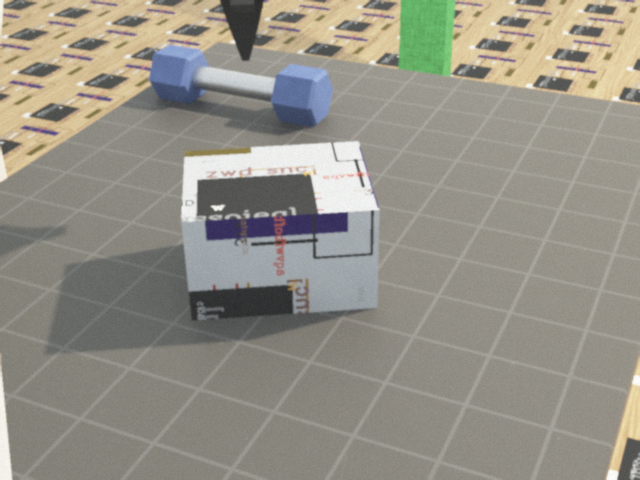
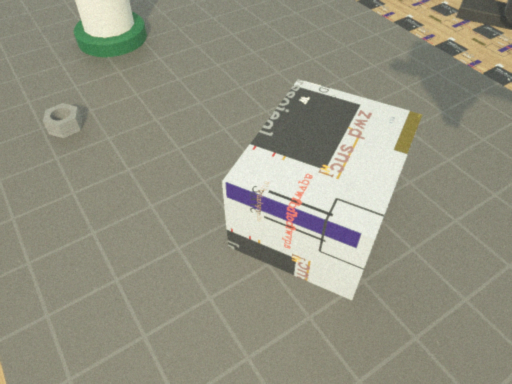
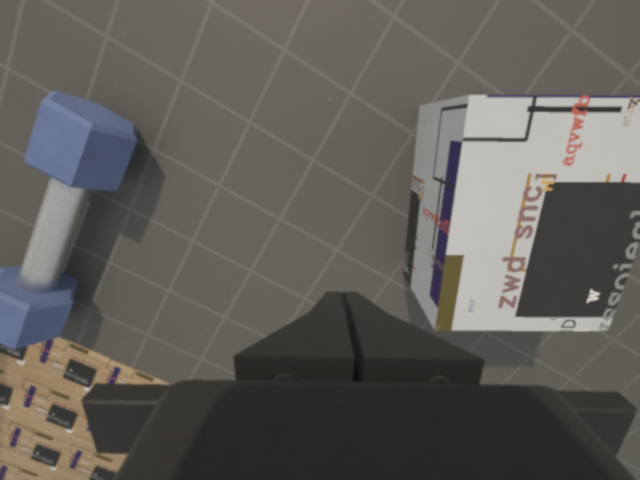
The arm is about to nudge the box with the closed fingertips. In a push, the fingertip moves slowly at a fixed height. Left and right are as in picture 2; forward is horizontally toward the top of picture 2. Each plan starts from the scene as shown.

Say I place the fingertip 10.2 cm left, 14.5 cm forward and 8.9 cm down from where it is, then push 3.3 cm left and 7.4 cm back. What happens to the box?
It slides, and turns counterclockwise by about 15° (seen from above).

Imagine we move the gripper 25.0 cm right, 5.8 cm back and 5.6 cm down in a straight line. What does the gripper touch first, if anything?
Nothing

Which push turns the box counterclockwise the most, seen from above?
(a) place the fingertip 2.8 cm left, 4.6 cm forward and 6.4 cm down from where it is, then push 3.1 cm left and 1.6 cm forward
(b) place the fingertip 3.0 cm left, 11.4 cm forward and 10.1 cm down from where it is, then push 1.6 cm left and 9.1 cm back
(a)
